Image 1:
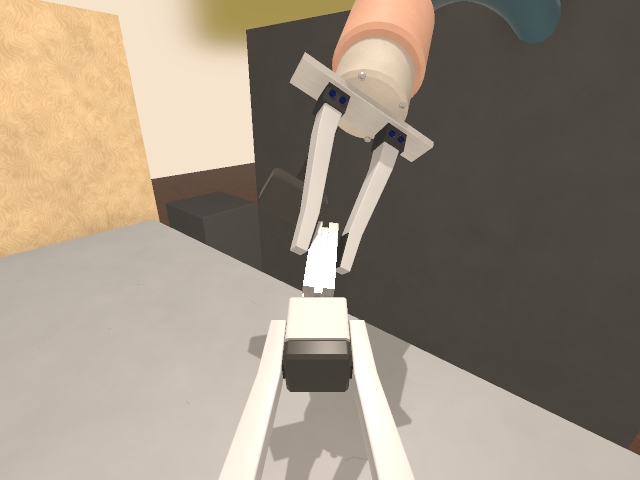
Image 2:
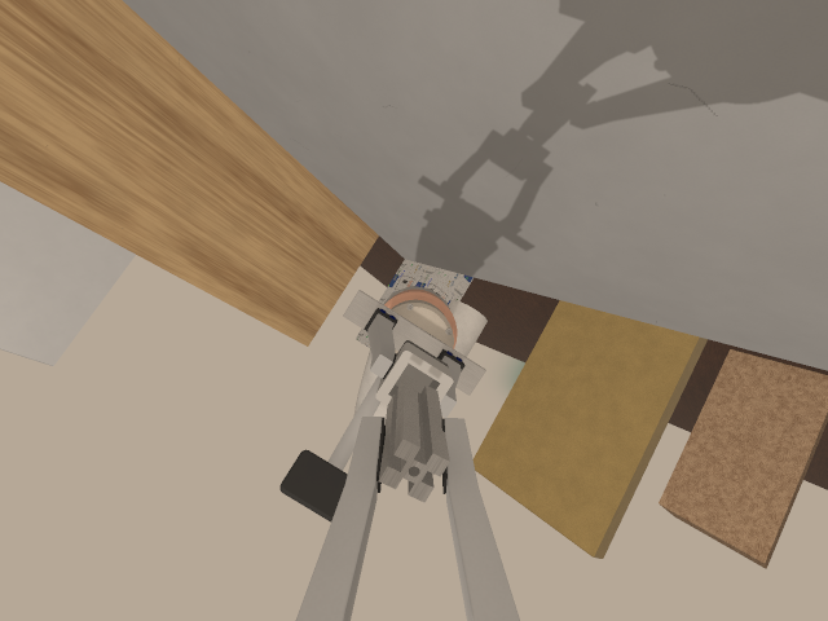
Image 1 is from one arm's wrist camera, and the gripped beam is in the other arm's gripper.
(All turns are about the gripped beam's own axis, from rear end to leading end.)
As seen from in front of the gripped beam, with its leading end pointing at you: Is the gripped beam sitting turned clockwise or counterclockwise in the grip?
counterclockwise

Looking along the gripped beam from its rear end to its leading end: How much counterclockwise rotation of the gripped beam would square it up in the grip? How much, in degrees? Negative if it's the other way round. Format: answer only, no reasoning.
27

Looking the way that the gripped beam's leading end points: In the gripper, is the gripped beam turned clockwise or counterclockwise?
clockwise
